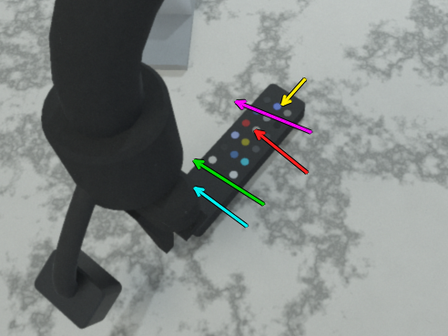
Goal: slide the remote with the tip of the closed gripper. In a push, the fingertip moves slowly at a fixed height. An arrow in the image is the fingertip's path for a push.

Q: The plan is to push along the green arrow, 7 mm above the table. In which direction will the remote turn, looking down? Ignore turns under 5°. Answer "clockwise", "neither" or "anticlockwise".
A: clockwise
